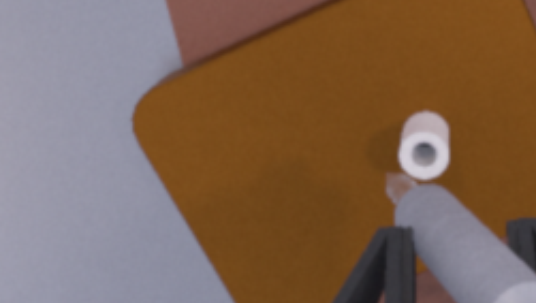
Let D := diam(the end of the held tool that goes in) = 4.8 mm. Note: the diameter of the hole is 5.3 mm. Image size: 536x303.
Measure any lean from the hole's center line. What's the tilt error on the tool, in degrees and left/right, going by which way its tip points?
18.9° left
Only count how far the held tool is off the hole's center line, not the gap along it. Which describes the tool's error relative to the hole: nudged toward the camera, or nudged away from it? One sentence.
It's nudged toward the camera.
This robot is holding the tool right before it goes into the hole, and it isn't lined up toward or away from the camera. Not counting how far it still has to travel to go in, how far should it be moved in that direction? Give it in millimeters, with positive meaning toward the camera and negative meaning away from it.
-2.6 mm
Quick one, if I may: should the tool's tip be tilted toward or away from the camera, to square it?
Toward
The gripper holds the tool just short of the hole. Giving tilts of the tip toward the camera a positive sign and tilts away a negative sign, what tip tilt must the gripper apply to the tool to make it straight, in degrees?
+3.6°
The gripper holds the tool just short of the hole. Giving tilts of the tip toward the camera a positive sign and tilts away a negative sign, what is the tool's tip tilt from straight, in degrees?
-3.6°
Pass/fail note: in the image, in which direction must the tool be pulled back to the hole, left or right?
Right
